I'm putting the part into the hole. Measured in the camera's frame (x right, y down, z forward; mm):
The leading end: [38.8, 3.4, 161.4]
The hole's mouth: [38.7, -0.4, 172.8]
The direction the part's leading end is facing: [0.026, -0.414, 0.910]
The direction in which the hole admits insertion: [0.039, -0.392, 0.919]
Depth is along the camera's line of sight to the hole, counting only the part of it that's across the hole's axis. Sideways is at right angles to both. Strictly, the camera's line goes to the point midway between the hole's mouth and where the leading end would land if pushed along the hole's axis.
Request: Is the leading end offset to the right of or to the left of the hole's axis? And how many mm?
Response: Right, 0.9 mm
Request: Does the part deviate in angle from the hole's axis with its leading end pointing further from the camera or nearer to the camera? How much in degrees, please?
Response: Nearer, 1.6°
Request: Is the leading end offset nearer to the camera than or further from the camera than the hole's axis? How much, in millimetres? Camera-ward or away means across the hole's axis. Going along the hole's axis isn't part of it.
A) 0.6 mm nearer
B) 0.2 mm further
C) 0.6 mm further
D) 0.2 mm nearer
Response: A
